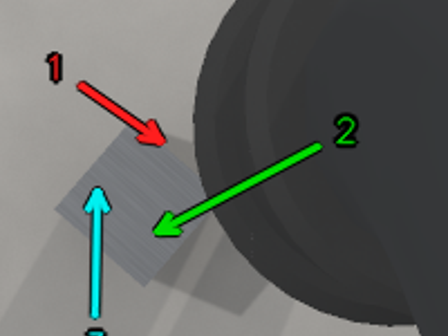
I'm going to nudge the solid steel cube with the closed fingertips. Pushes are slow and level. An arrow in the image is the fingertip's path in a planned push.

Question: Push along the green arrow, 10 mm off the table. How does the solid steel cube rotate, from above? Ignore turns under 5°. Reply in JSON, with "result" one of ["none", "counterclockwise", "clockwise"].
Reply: {"result": "clockwise"}
